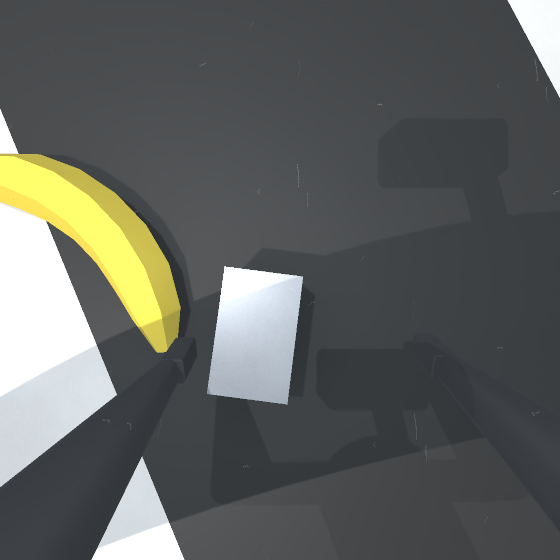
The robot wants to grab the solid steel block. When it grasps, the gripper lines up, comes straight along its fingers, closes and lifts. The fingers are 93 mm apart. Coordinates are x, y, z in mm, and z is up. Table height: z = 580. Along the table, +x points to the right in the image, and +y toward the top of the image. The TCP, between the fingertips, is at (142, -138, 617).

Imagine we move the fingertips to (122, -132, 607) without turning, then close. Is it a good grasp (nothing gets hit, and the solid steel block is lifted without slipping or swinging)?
Yes.

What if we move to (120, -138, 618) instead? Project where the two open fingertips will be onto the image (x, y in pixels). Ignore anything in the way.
(144, 347) and (362, 344)
